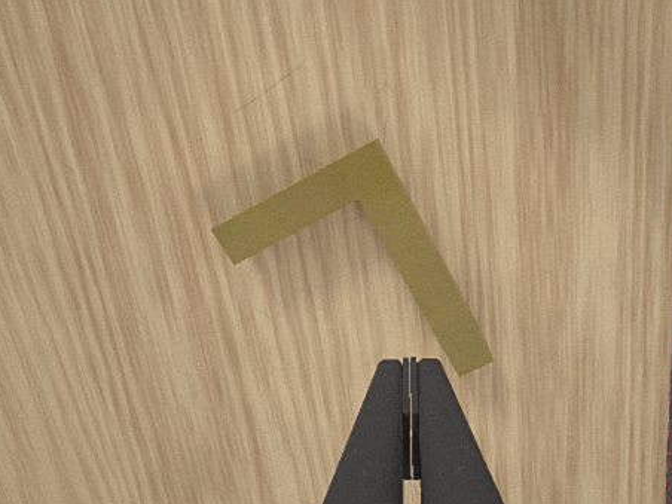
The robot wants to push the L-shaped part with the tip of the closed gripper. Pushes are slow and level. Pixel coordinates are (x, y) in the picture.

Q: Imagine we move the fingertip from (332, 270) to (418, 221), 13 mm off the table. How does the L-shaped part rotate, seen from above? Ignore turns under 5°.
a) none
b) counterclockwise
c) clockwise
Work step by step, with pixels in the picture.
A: In the picture, it goes mostly right.
The center of mass is at (374, 243).
The push's line passes through the center of mass.
Pushing right, through the center of mass, slides it with almost no turn.
Answer: a
